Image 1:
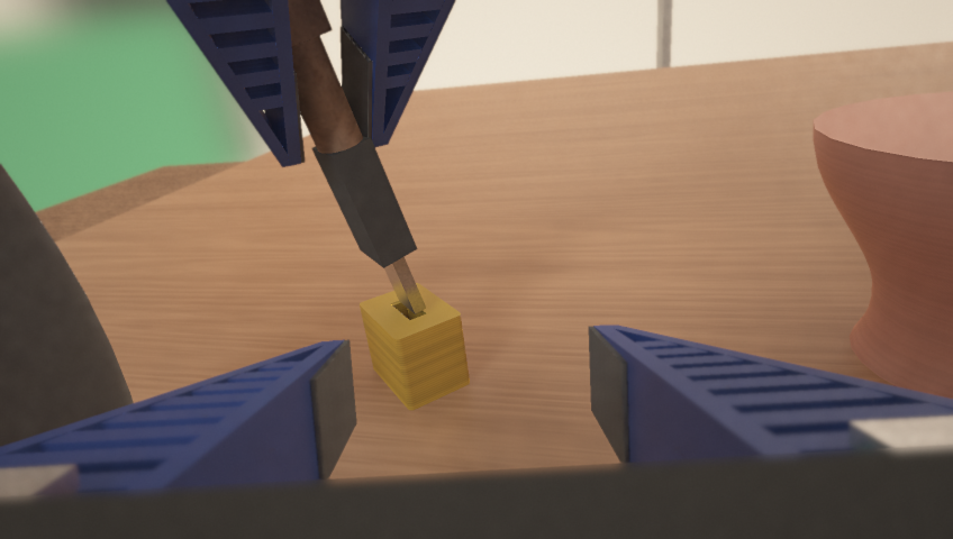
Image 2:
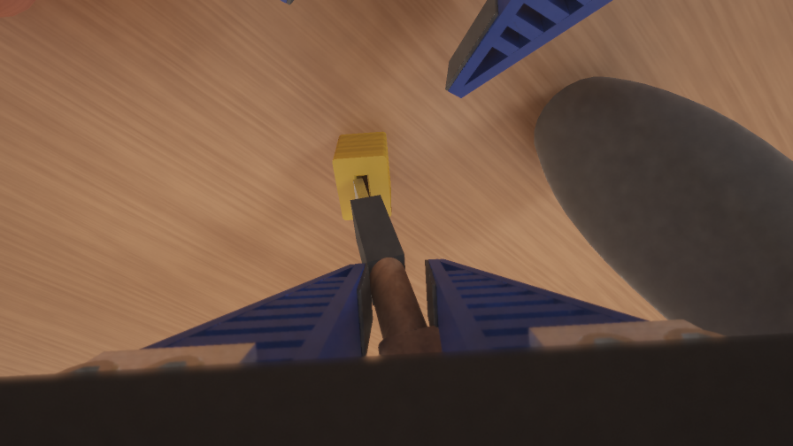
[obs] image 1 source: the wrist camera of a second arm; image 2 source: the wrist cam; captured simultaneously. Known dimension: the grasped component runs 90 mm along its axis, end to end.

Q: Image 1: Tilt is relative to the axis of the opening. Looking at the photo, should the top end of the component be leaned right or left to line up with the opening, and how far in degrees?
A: Right, 12.2°

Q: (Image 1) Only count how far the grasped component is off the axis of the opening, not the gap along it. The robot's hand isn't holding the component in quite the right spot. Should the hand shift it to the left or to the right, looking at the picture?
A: It should shift it to the left.

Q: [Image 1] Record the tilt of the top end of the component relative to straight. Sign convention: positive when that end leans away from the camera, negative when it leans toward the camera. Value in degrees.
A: -3.6°

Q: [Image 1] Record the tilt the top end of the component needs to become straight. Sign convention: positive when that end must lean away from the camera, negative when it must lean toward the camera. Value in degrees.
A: 3.6°
